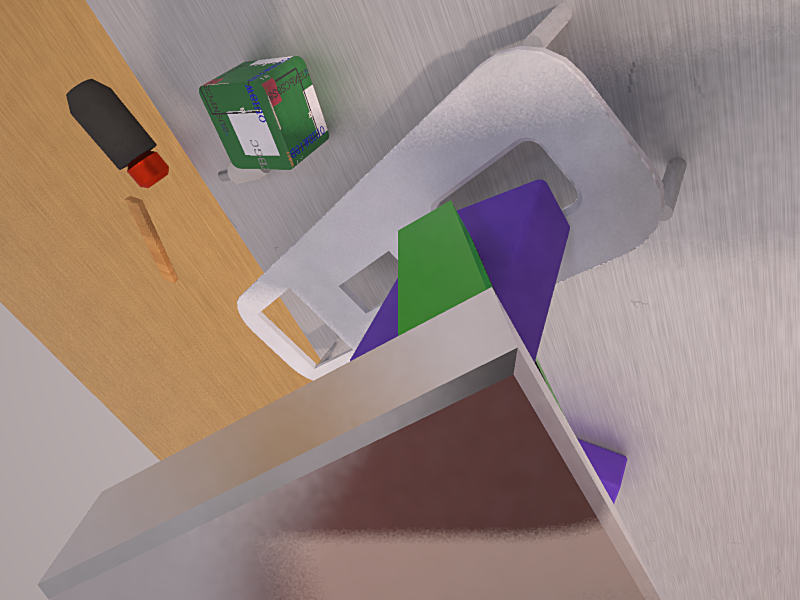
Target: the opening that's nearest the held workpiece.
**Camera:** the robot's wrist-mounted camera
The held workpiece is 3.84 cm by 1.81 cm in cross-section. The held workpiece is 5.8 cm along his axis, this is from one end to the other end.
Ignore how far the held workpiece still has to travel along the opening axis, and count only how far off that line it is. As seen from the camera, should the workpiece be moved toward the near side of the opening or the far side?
near
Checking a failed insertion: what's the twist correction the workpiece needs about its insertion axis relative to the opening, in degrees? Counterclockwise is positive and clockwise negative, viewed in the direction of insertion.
13.7°
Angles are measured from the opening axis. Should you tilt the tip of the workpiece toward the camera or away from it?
toward
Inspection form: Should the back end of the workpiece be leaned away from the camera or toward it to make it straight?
The back end should be leaned 3.4° away from the camera.
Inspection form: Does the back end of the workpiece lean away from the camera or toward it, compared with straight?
The back end leans 3.4° toward the camera.
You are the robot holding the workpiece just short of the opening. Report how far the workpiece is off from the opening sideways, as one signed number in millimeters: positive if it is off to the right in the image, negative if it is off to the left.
+2 mm
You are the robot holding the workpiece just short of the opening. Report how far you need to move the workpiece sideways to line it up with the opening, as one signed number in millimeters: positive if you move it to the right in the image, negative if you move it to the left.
-2 mm
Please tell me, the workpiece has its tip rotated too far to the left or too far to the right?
Too far to the left.
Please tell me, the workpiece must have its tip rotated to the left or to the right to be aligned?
To the right.
